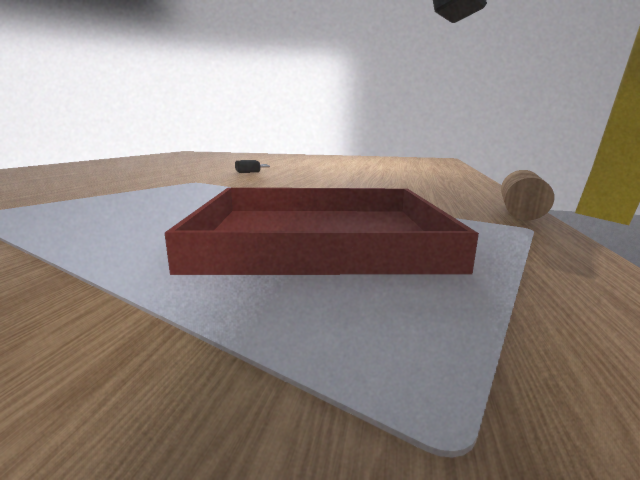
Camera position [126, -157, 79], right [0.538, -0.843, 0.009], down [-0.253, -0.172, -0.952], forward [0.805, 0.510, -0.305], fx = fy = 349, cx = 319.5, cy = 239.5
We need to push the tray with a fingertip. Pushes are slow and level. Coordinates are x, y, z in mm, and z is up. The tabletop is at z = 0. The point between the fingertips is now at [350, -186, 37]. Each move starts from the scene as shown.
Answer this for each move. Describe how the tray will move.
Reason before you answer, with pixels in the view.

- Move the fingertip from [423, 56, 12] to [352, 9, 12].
Center of mass: [319, 227]
Path: [299, 194] to [296, 213]
Looking along the push, its line passes 19 mm right of the center of mass.
Pushing on the right turns it counterclockwise.
Answer: It slides, and turns counterclockwise by about 10° (seen from above).

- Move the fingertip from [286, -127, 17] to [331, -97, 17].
Center of mass: [319, 227]
Path: [448, 269] to [415, 235]
Looking along the push, its line passes 57 mm right of the center of mass.
Pushing on the right turns it counterclockwise.
Answer: It slides, and turns counterclockwise by about 10° (seen from above).

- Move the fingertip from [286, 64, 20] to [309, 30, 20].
Center of mass: [319, 227]
Path: [182, 210] to [238, 210]
Looking along the push, its line passes 1 mm right of the center of mass.
That leaves almost no lever to turn it.
Answer: It slides along with almost no turn.

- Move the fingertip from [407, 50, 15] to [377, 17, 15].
Center of mass: [319, 227]
Path: [295, 195] to [305, 203]
The line of the push goes through the center of mass.
That leaves almost no lever to turn it.
Answer: It slides along with almost no turn.

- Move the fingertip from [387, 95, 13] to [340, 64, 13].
Center of mass: [319, 227]
Path: [248, 194] to [237, 206]
Looking along the push, its line passes 71 mm right of the center of mass.
Pushing on the right turns it counterclockwise.
Answer: It slides, and turns counterclockwise by about 15° (seen from above).
